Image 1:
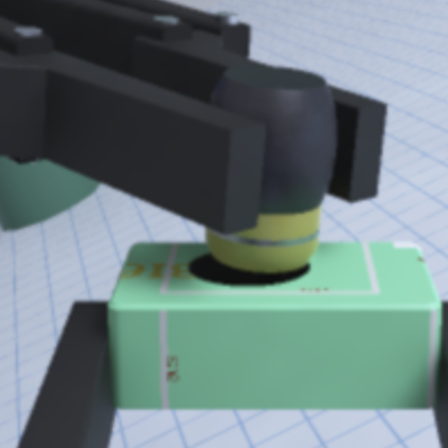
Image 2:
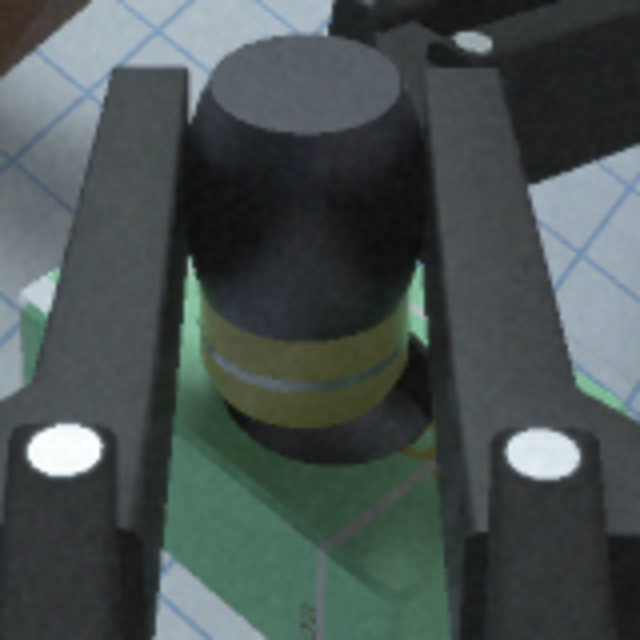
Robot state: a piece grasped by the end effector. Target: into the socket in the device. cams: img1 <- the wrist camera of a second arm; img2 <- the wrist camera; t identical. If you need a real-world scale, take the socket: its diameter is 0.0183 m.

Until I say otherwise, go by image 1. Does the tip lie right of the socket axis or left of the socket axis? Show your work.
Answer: Tip at x=260, y=252, socket at x=249, y=266
Gap along the axis ≈ 1.7 mm
Pushed straight in, it lands at x=260, y=262
Its miss has a component of 10.9 px right
Scale that way ≈ 6.39 px/mm
Offset = 10.9 / 6.39 = 1.7 mm
Answer: right
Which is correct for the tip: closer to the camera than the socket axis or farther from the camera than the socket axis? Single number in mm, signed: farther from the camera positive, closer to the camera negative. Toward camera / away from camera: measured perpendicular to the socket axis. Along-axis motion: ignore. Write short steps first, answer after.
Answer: Image 1: tip at x=260, y=252, socket at x=249, y=266
Image 2: tip at x=304, y=367, socket at x=331, y=381
Let g be the gap along the axis, d the offset away from image 1's camera, and s the offset to the right in image 1
s ≈ 1.7 mm
In image 1 it looks 2.1 mm out along the axis: 0.95 g + 0.32 d = 2.1
In image 2 it looks 1.1 mm out along the axis: 0.72 g - 0.52 d + 0.46 s = 1.1
Solving: g = 1.6 mm, d = 1.7 mm
Answer: 1.7
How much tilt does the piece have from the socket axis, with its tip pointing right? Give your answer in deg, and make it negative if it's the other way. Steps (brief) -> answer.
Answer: Tip at x=260, y=252
20 mm back along its center line: x=270, y=130
If it were straight, that would be at x=259, y=128
The difference has a component of 11.0 px right
At about 6.54 px/mm, that's 11.0 / 6.54 = 1.7 mm
Its tail end leans asin(1.7 / 20) = 5° that way, so its tip points left
Answer: -5
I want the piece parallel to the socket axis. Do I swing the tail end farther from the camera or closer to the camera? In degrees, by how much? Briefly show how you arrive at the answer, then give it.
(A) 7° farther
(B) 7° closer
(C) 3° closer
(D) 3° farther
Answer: If it were straight, the piece would be seen about 72° from end-on
It's seen about 69° from end-on
Its tail end leans 72 - 69 = 3° closer to the camera, so its tip points farther from the camera
Answer: D
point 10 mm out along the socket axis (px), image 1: x=249, y=204
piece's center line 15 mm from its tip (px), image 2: x=304, y=220
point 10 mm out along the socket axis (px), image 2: x=335, y=293
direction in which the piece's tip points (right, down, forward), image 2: [0.00, 0.92, 0.38]
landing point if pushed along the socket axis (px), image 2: x=303, y=381
